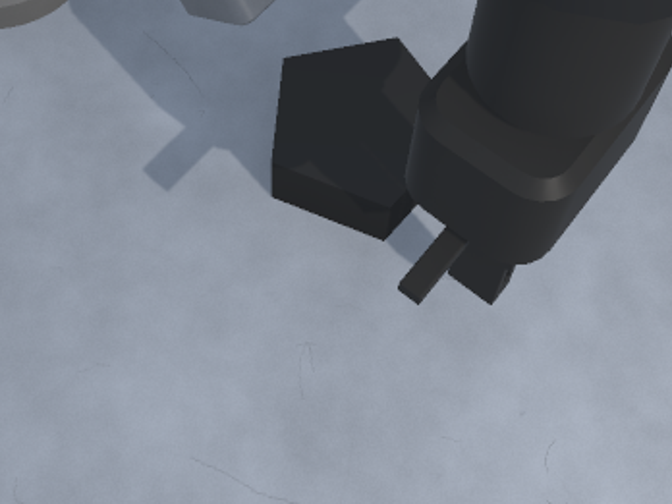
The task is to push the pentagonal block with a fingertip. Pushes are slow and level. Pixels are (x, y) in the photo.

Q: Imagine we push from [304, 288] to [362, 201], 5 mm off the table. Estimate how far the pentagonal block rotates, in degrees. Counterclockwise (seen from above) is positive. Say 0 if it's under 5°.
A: 6
